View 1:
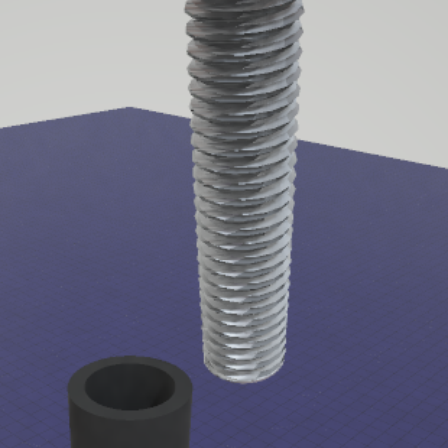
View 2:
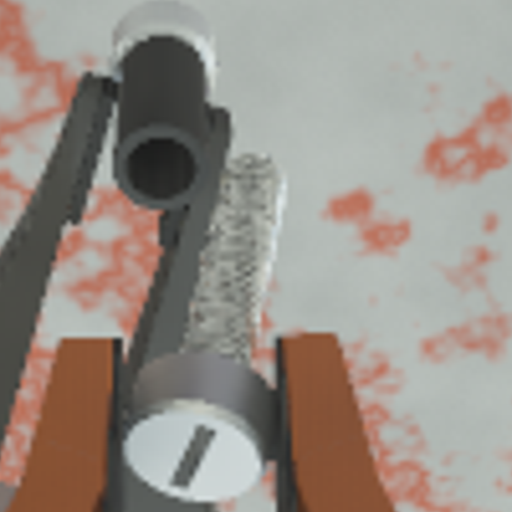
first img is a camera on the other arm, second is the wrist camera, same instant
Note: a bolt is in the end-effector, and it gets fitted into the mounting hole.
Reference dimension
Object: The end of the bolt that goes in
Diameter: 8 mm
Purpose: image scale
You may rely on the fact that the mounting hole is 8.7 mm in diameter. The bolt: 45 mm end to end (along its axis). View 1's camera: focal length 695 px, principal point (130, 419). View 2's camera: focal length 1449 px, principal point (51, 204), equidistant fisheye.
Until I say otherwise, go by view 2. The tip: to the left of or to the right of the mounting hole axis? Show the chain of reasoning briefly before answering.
Tip at (255, 177), mounting hole at (160, 168)
Gap along the axis ≈ 1.4 mm
Pushed straight in, it lands at (254, 171)
Its miss has a component of 93.8 px to the right
Scale that way ≈ 8.19 px/mm
Offset = 93.8 / 8.19 = 11.5 mm
Answer: right

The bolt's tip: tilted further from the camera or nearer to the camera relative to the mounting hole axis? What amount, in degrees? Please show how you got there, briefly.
Tip at (255, 177)
30 mm back along its center line: (216, 354)
If it were straight, that would be at (267, 319)
The difference has a component of 37.5 px further from the camera
At about 7.74 px/mm, that's 37.5 / 7.74 = 4.8 mm
Its tail end leans asin(4.8 / 30) = 9° that way, so its tip points nearer to the camera
Answer: 9° nearer

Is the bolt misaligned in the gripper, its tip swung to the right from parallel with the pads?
yes

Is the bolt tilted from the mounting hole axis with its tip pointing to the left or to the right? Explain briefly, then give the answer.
Tip at (255, 177)
30 mm back along its center line: (216, 354)
If it were straight, that would be at (267, 319)
The difference has a component of 51.6 px to the left
At about 9.53 px/mm, that's 51.6 / 9.53 = 5.4 mm
Its tail end leans asin(5.4 / 30) = 10° that way, so its tip points to the right
Answer: right

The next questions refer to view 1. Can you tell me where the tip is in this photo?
(244, 357)

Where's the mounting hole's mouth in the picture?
(130, 385)

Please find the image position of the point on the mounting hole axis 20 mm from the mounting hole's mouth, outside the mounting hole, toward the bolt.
(130, 168)

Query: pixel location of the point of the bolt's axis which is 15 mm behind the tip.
(243, 219)

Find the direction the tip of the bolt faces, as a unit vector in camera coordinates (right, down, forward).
[0.12, 0.69, 0.71]

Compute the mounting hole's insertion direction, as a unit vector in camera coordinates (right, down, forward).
[0.00, 0.83, 0.55]

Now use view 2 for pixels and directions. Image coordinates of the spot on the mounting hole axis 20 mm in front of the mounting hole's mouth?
(158, 257)

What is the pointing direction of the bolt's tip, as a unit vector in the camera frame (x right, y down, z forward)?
[0.24, -0.64, 0.73]

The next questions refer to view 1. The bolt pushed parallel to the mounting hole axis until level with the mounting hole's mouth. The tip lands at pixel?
(242, 370)
